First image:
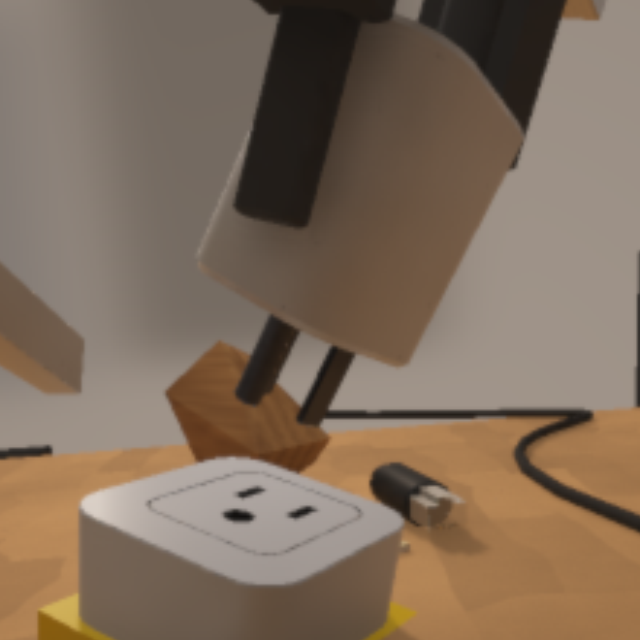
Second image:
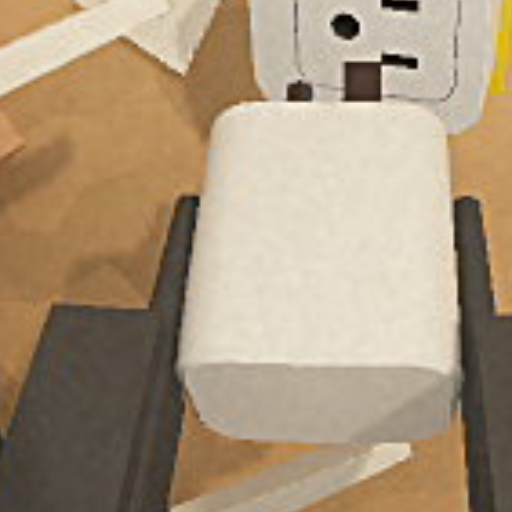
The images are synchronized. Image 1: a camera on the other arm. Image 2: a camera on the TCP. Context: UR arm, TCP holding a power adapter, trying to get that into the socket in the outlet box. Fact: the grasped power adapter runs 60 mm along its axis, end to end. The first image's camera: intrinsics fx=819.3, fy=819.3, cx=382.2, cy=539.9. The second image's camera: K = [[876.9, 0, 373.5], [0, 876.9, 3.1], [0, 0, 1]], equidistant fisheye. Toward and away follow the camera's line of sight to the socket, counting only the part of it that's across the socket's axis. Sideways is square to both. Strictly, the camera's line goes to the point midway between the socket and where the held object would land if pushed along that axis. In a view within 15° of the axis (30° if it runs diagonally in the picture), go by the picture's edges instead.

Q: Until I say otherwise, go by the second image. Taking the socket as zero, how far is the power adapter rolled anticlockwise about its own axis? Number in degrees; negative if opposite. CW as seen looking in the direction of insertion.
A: -2
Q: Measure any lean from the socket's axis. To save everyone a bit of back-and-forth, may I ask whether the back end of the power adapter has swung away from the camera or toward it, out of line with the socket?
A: Away
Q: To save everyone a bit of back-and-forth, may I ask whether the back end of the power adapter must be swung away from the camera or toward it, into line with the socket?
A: Toward
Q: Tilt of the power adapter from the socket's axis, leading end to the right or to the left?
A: Left
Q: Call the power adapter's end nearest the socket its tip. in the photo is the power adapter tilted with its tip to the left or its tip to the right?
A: left
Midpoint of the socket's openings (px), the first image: (259, 508)
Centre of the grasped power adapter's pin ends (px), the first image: (265, 405)
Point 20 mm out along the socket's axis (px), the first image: (269, 406)
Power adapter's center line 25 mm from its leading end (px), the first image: (327, 273)
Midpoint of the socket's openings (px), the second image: (374, 30)
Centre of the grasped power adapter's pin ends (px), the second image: (333, 88)
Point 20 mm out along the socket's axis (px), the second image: (346, 84)
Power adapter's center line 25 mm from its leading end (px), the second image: (328, 202)
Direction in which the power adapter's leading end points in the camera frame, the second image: [0.00, -0.66, 0.75]
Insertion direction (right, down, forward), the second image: [0.25, -0.46, 0.85]
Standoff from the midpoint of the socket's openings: 20.6 mm
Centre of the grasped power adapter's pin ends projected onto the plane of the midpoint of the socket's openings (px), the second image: (363, 31)
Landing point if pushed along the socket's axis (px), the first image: (254, 512)
